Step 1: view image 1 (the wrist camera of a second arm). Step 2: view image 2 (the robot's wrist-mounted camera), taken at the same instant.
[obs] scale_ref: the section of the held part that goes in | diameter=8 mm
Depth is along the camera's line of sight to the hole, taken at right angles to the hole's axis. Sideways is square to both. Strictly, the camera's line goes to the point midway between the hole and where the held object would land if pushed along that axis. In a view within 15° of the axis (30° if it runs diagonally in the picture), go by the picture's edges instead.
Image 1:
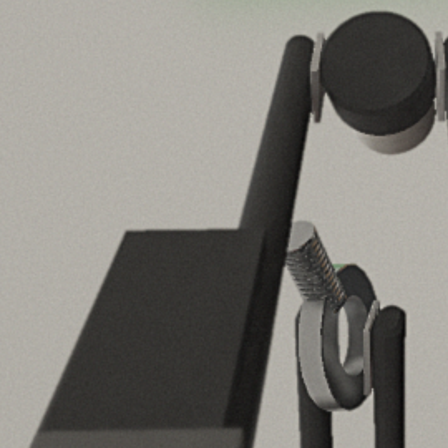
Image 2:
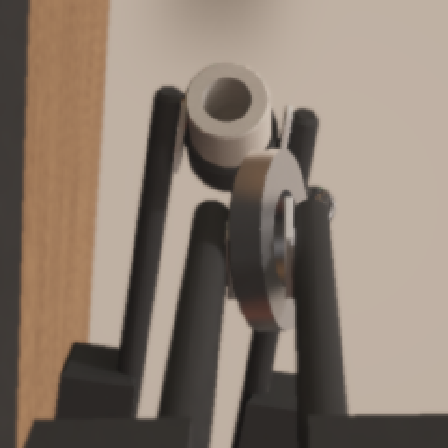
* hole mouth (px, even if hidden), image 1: (393, 114)
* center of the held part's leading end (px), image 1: (294, 234)
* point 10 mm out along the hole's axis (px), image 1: (400, 134)
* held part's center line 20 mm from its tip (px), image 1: (331, 311)
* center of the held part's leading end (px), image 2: (314, 206)
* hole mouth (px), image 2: (227, 99)
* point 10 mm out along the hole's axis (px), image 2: (223, 74)
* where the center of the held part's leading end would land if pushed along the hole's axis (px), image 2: (313, 215)
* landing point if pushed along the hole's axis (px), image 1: (289, 228)
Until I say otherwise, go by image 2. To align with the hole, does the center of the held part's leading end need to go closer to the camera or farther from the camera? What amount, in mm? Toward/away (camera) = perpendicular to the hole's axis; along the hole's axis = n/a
23 mm farther
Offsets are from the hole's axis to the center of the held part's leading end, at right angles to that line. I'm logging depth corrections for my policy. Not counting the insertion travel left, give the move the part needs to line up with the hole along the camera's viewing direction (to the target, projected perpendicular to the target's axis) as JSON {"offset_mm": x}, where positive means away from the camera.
{"offset_mm": 23}
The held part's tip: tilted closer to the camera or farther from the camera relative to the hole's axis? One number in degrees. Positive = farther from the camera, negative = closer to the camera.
31
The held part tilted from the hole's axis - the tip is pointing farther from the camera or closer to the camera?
farther
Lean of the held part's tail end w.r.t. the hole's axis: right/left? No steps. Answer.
left
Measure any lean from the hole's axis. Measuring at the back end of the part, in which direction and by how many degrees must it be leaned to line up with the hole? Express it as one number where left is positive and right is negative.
-16°
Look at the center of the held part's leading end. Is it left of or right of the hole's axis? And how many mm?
15 mm right
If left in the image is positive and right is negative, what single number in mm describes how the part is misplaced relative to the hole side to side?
-15 mm
